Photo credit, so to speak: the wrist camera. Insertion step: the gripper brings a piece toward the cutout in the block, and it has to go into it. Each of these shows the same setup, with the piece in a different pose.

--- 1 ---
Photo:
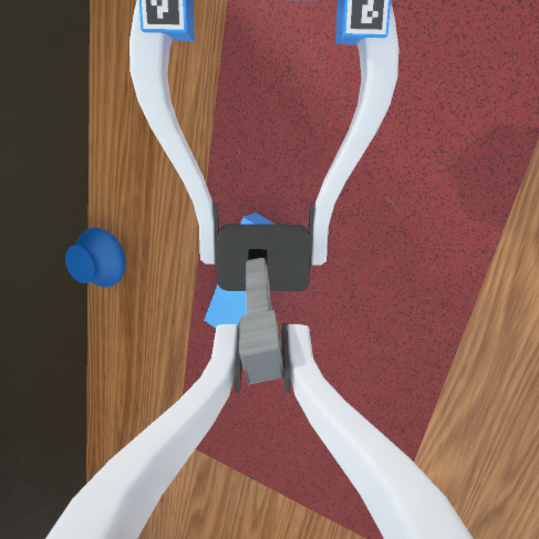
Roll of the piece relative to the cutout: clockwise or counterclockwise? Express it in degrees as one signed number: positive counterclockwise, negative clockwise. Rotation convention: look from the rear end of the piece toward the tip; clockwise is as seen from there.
12
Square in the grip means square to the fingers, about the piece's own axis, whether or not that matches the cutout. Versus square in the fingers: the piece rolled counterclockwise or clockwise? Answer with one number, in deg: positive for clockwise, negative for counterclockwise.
-12
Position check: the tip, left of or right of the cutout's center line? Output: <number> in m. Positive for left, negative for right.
0.0000
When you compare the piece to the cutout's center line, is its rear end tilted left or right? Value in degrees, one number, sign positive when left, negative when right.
-2
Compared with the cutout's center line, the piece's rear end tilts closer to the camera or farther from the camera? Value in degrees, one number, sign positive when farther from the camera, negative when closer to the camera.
0

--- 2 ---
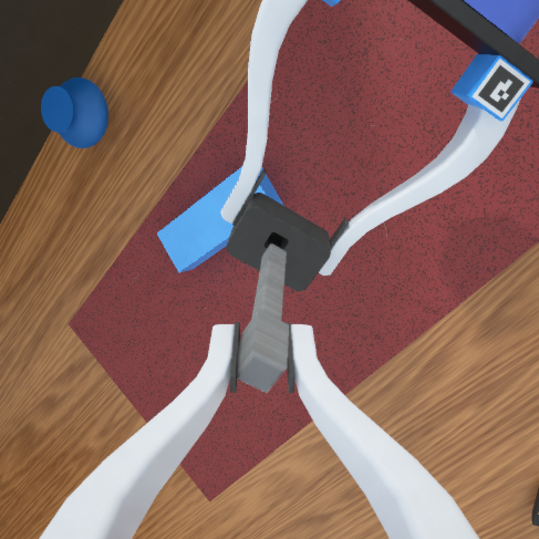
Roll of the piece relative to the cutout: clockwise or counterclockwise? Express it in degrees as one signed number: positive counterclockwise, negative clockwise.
0
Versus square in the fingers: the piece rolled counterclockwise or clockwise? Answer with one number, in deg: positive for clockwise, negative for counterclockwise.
30
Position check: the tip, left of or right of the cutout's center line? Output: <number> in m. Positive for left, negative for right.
0.0002
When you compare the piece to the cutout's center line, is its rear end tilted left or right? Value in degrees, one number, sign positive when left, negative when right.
0
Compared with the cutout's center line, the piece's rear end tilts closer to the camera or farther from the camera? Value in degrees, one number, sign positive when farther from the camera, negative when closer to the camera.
0

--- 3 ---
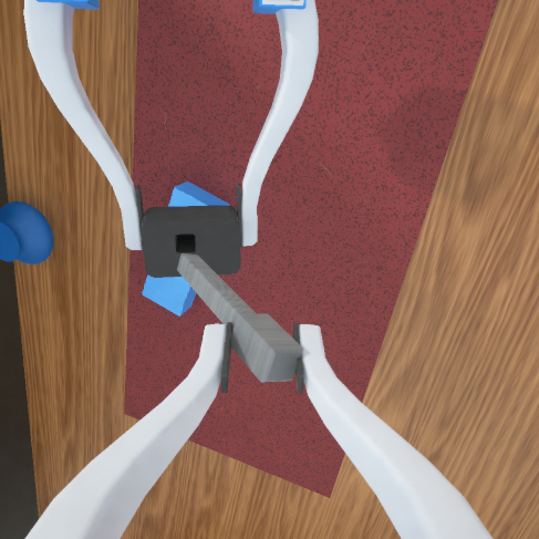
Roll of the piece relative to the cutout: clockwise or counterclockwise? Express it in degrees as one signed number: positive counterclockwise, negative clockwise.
-18
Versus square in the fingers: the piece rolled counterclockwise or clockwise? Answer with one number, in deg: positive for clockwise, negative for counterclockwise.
18
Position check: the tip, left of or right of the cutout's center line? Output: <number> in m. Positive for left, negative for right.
-0.0013
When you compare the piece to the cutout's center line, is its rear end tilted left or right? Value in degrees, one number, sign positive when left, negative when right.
-21

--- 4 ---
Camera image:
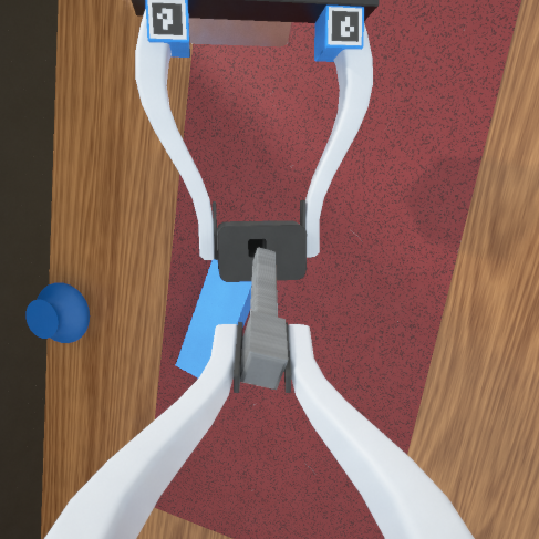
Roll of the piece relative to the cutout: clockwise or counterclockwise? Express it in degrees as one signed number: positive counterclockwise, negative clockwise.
-16
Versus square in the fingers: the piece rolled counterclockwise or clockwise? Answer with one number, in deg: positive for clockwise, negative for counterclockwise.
16
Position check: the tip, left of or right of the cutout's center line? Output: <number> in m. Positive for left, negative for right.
0.0000
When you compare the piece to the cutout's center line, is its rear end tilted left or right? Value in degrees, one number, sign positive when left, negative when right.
7
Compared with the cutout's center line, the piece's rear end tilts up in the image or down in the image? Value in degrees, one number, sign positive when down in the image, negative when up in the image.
15

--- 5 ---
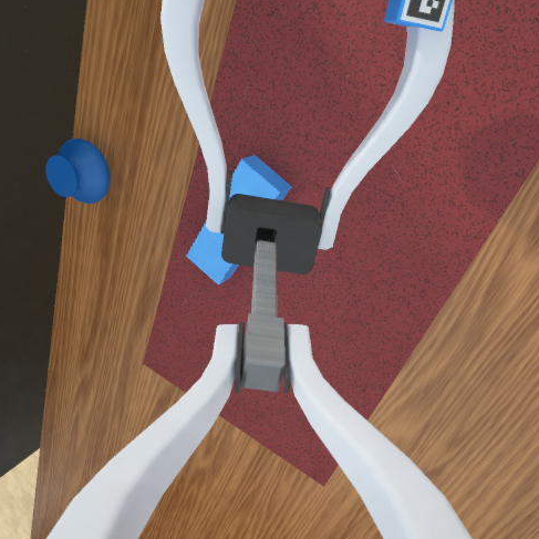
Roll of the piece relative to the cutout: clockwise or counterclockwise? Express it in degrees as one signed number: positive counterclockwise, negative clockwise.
0
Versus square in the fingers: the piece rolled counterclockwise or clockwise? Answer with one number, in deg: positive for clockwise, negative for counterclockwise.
9
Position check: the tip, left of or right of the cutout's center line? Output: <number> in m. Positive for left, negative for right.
0.0000
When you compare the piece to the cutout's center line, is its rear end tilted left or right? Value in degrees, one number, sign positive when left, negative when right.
0
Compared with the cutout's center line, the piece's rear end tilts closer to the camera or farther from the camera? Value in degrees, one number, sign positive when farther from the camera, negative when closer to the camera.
0

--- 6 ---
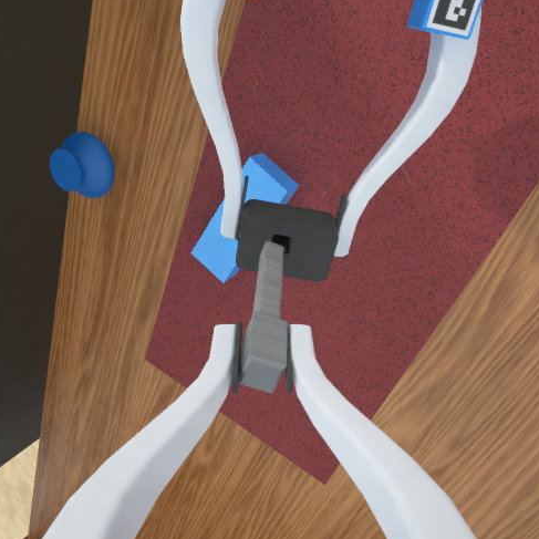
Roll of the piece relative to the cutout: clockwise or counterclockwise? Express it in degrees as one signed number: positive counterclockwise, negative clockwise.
-10
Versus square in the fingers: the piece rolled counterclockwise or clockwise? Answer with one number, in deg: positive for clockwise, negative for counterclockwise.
20
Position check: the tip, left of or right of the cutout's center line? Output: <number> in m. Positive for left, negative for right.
0.0039
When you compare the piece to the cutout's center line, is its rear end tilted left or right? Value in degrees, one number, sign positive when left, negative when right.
2
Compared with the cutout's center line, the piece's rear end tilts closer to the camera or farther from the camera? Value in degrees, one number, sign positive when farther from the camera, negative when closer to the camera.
-2

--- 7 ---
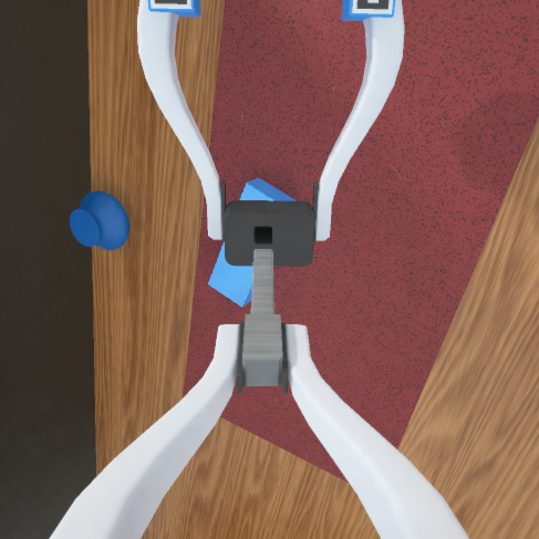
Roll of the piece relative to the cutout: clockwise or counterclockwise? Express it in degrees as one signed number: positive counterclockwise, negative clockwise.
0
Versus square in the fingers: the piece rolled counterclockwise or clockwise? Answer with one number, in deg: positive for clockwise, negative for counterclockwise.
0
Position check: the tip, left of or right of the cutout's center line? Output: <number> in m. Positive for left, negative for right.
0.0000
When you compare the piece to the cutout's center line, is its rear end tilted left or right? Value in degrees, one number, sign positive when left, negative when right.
0
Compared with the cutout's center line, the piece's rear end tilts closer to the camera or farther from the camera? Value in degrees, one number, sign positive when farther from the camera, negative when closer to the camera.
0

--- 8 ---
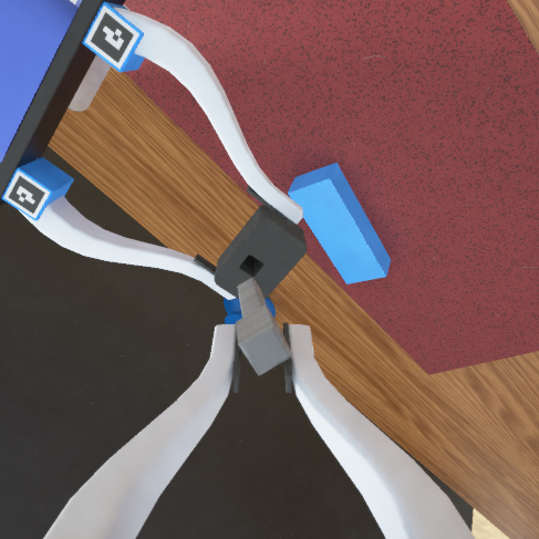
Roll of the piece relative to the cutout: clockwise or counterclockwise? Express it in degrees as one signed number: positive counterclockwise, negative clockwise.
-23
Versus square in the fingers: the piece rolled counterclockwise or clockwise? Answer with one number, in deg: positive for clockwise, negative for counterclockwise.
-31
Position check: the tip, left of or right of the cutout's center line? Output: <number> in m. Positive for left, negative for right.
0.0003
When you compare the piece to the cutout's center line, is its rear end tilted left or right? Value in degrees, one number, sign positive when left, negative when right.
-4
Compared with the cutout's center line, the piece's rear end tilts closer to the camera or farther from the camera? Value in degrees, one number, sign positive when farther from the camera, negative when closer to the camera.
-16
